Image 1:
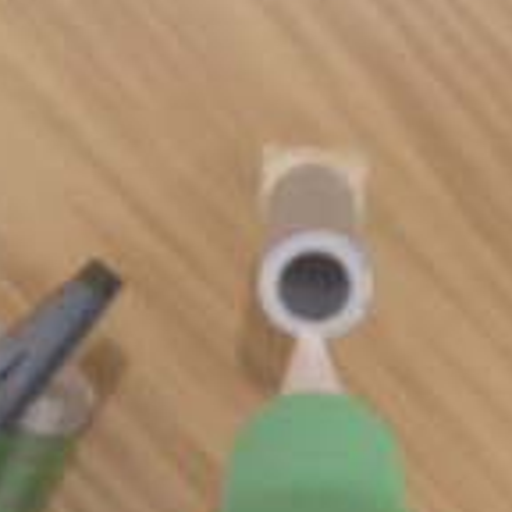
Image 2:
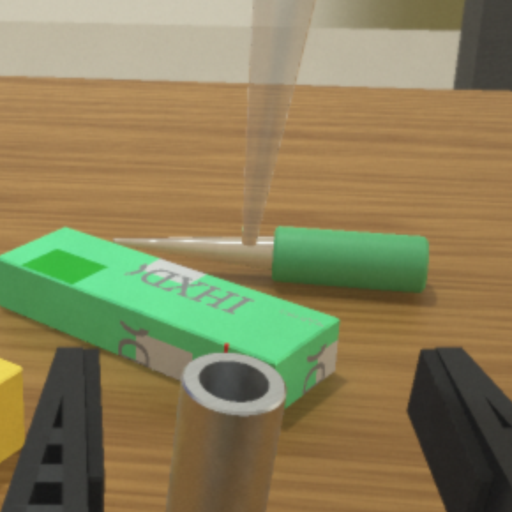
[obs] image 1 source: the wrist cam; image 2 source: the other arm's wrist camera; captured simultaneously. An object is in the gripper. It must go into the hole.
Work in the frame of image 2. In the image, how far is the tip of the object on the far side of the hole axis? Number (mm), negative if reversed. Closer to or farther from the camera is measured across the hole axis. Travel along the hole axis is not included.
0
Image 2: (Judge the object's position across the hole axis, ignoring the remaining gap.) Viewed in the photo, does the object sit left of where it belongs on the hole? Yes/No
Yes
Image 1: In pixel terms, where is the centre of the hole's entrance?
(314,286)
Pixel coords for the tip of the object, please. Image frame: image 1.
(309,330)
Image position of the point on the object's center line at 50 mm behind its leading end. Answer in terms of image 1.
(311,467)
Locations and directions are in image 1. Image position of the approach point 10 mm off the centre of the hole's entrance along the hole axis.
(314,304)
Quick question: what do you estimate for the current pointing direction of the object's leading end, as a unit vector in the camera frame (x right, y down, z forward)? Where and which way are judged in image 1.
[-0.06, -0.28, 0.96]
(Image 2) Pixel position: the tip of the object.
(248,243)
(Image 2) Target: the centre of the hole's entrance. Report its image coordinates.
(234,381)
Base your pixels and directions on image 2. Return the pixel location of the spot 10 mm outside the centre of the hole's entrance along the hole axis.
(241,327)
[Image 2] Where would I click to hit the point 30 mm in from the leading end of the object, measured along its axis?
(277,44)
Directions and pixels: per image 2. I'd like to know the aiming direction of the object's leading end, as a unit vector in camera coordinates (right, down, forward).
[-0.04, 0.88, 0.48]
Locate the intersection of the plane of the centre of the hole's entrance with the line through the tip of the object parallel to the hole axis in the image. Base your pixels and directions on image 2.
(228,381)
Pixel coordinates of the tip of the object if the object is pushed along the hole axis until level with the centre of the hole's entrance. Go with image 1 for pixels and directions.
(309,284)
